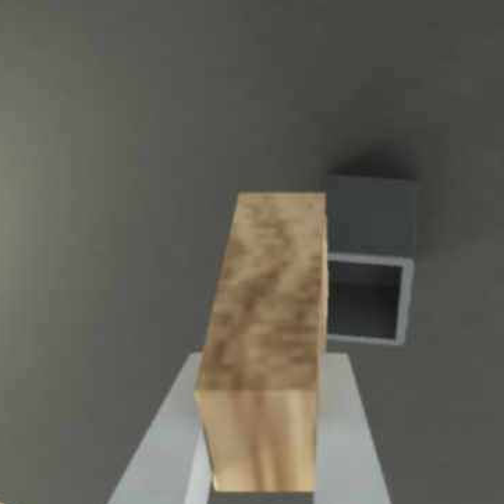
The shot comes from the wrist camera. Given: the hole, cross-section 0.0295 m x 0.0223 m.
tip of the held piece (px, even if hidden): x=286, y=239
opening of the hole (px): x=357, y=301
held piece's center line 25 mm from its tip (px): x=277, y=312
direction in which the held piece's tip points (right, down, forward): [0.00, -0.65, 0.76]
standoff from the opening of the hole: 8.6 mm
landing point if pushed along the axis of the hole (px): x=291, y=215
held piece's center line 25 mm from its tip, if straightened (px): x=266, y=323
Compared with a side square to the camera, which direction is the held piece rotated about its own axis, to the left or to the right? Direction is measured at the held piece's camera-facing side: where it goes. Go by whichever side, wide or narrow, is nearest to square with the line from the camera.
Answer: left
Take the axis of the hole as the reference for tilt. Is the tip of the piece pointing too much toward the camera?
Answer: No
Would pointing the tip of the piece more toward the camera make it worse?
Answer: No
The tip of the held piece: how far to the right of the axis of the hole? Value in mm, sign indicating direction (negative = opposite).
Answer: -19.9
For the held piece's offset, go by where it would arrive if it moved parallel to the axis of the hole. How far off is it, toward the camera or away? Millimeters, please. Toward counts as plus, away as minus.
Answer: +26.4 mm
